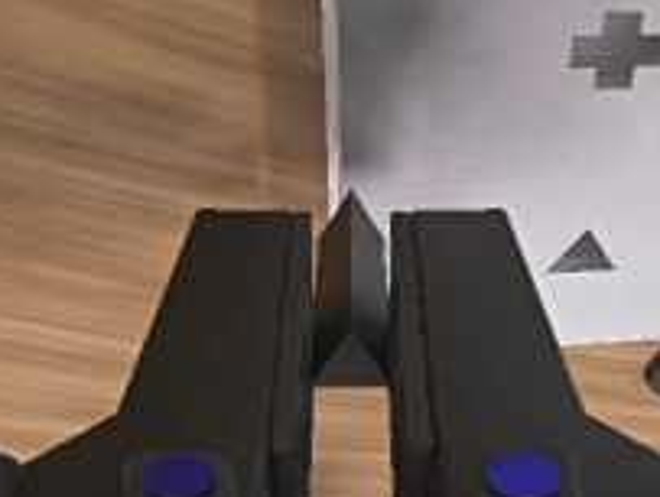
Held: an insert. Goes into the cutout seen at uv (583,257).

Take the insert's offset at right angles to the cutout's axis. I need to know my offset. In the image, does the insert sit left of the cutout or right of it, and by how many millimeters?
Left of it, 27 mm

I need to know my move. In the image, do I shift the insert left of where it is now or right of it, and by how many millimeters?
Right of it, 27 mm

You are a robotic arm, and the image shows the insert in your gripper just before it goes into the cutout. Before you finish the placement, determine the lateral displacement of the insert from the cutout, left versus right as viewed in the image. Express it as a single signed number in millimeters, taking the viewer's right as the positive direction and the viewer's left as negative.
-27 mm

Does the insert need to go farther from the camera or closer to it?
Farther from the camera, by 15 mm.

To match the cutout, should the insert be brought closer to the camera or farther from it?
Farther

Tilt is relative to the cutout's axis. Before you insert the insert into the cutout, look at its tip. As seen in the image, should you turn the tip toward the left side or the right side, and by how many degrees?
The right side, 2 degrees

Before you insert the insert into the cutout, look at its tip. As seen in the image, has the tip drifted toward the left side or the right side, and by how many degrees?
The left side, 2 degrees

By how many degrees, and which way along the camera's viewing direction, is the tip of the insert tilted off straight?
18° away from the camera

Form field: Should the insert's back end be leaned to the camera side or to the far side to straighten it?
The back end should be leaned 18° to the far side.

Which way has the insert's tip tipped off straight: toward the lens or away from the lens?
Away from the lens, by 18°.
